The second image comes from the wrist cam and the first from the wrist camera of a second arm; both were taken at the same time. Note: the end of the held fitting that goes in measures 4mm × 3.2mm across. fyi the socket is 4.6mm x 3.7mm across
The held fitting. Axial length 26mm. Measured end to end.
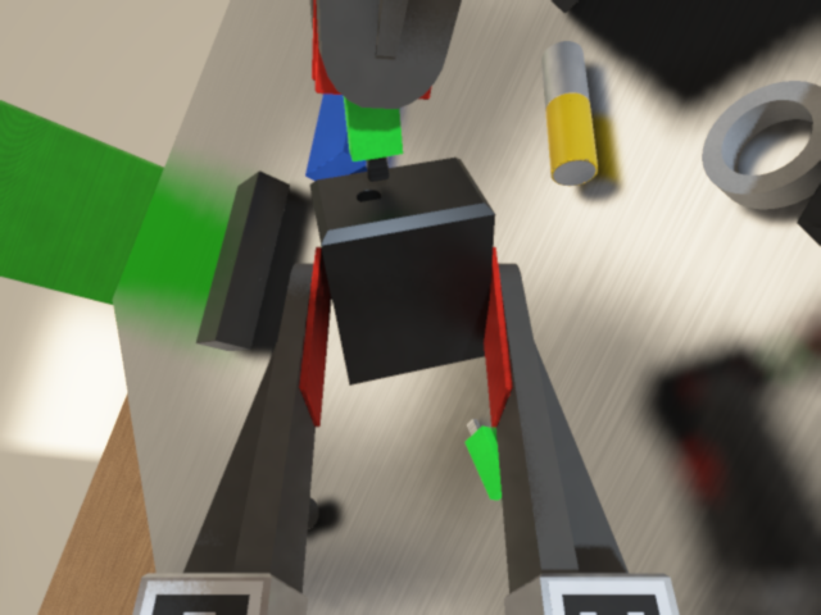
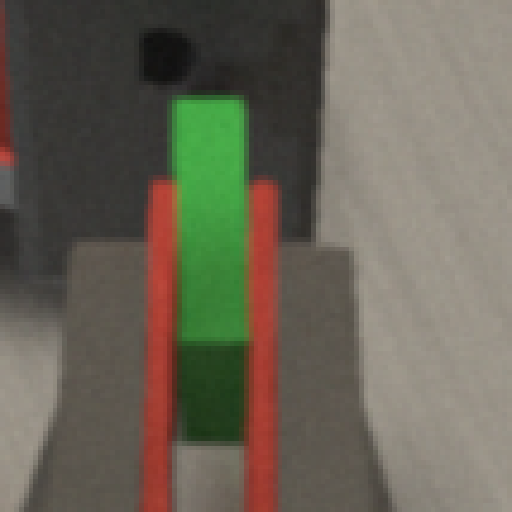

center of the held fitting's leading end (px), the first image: [378, 177]
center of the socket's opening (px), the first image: [369, 196]
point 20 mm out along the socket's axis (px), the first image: [356, 87]
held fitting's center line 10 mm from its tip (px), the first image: [373, 126]
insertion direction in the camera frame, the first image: [0.06, 0.73, 0.68]
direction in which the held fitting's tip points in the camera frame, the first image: [0.05, 0.74, 0.67]
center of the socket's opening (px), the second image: [162, 59]
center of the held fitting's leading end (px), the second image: [206, 107]
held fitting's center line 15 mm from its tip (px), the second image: [210, 263]
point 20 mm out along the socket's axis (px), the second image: [159, 267]
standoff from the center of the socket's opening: 1.8 mm
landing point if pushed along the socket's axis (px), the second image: [205, 90]
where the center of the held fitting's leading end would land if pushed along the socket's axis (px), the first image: [379, 186]

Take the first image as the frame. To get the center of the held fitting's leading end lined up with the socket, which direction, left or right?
left

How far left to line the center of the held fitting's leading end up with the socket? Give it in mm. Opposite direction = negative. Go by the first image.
2.1

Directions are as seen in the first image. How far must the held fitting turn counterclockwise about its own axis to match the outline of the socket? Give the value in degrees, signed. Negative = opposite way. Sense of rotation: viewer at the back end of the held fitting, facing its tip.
0

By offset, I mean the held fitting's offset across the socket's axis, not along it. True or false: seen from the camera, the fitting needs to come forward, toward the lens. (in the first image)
True

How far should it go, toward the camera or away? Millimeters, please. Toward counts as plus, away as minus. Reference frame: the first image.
+3.1 mm

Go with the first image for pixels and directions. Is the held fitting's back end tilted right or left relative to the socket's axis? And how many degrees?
0 degrees

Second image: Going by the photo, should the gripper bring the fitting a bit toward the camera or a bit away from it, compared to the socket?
A bit toward the camera, 2.5 mm.

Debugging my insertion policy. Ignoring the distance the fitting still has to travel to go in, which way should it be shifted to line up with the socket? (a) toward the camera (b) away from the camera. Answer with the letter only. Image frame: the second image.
a

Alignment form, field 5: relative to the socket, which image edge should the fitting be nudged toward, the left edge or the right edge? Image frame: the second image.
Left edge

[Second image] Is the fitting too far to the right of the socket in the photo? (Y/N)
Y

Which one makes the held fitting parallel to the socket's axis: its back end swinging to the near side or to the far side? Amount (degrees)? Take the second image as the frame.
0 degrees
